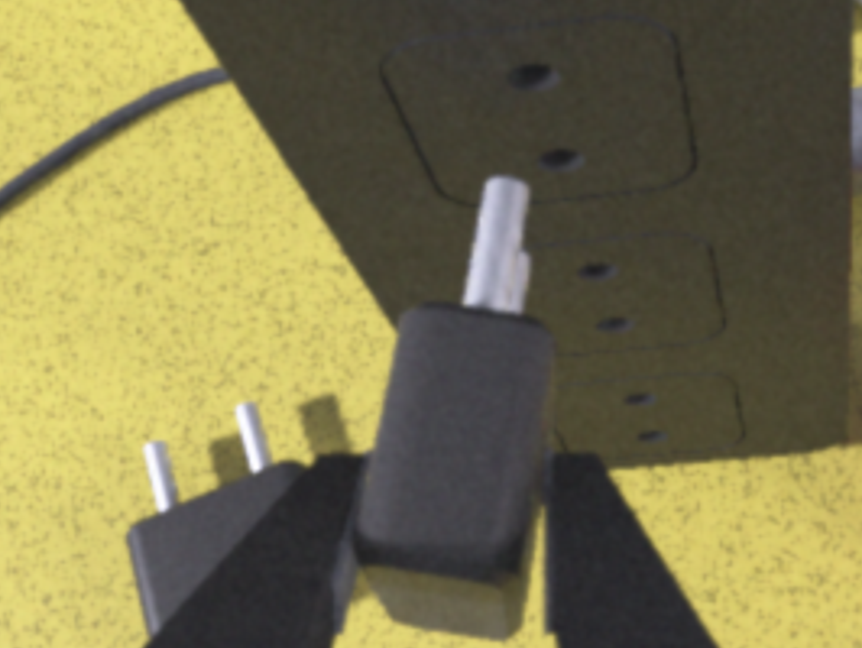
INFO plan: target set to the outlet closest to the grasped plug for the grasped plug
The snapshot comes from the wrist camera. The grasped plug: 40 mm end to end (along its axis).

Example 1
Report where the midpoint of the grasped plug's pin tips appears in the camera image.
(510, 219)
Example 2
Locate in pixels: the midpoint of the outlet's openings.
(547, 121)
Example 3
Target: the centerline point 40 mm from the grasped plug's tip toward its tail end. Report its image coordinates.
(441, 605)
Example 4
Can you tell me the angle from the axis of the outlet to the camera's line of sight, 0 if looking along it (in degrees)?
60°
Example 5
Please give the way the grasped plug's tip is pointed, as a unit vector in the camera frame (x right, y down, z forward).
[0.16, -0.87, 0.46]
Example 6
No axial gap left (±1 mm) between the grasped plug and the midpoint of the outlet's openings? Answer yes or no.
No
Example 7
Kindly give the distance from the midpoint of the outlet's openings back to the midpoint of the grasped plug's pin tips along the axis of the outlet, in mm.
13 mm
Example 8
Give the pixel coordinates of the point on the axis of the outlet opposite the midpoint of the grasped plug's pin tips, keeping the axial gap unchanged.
(551, 222)
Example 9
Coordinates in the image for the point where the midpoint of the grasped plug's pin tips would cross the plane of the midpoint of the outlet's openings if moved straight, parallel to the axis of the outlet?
(507, 117)
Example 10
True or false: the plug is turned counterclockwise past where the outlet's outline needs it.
False
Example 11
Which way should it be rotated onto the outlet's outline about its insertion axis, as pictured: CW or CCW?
CCW
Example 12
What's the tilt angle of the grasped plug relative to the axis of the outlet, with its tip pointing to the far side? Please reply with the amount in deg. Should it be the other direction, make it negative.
-3
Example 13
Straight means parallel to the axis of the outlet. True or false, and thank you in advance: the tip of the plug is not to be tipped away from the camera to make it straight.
False
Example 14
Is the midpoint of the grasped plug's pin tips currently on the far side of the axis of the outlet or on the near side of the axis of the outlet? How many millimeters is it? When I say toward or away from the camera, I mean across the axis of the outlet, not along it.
Near side, 1 mm
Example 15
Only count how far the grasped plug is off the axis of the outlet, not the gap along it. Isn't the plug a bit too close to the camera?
Yes
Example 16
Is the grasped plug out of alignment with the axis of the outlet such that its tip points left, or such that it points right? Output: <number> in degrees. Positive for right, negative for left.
11
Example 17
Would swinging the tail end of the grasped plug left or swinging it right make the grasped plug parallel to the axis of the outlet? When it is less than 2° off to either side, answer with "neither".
Right
